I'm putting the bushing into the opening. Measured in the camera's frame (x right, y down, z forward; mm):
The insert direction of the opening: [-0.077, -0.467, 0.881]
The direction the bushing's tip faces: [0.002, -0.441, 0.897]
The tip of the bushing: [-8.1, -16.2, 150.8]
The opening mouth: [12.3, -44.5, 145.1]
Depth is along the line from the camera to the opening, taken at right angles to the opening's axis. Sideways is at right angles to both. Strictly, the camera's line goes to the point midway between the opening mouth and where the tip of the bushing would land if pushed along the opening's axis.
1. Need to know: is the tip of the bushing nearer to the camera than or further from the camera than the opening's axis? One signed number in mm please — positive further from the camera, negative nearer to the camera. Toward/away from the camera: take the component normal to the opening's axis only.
20
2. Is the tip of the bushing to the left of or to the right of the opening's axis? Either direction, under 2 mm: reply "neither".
Left
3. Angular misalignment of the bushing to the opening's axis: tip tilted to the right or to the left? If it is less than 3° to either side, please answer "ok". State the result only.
Right
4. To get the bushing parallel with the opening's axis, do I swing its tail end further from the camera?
Yes
